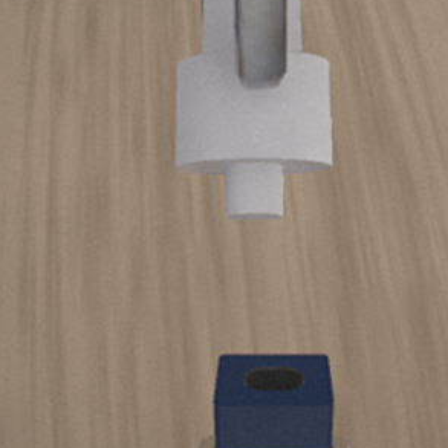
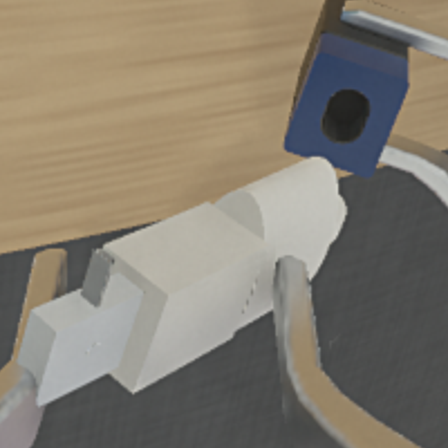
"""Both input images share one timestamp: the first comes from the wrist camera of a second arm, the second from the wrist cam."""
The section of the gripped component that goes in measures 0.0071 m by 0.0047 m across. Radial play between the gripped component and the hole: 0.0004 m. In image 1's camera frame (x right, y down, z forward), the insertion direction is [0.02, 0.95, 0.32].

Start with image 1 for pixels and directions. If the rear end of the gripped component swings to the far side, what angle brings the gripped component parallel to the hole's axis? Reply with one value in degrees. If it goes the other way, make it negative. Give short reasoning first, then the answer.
If it were straight, the gripped component would be seen about 71° from end-on
It's seen about 100° from end-on
Its rear end leans 100 - 71 = 29° to the far side, so its tip points to the near side
So: -29
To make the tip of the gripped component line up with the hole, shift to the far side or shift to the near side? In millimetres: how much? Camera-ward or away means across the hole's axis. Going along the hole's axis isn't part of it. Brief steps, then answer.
Image 1: tip at [253, 217], hole at [273, 378]
Image 2: tip at [326, 216], hole at [345, 116]
Let g be the gap along the axis, d the offset away from image 1's camera, and s the offset to the right in image 1
s ≈ -2.4 mm
In image 1 it looks 19.4 mm out along the axis: 0.85 g + 0.53 d + 0.01 s = 19.4
In image 2 it looks -0.8 mm across the axis (right is positive): -0.97 d + 0.23 s = -0.8
Solving: g = 22.7 mm, d = 0.3 mm
So: Near side, 0.3 mm
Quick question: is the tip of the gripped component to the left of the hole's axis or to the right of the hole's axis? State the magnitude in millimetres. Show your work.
Tip at [253, 217], hole at [273, 378]
Gap along the axis ≈ 22.8 mm
Pushed straight in, it lands at [255, 377]
Its miss has a component of 17.7 px left
Scale that way ≈ 7.49 px/mm
Offset = 17.7 / 7.49 = 2.4 mm
So: Left, 2.4 mm
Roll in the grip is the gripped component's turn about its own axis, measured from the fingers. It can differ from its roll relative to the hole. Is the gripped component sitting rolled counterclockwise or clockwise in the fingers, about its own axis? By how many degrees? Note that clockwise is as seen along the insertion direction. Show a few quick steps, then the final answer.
Across its tip, its midline runs from [225, 217] to [282, 216]
Square in the fingers, that would run from [226, 215] to [281, 218]
So it's rolled about 18° clockwise
So: Clockwise, 18°
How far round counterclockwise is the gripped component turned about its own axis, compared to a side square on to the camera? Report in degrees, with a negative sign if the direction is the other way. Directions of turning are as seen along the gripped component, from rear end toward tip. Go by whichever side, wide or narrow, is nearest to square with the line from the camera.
-1
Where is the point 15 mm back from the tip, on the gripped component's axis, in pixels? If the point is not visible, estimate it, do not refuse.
[253, 99]
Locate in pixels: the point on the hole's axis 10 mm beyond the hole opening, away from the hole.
[273, 312]
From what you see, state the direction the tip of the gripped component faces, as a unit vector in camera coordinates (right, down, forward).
[0.00, 0.98, -0.19]
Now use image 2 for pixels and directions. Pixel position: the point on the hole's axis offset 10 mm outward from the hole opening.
[341, 150]
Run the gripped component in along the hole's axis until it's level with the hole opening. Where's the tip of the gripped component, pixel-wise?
[337, 131]
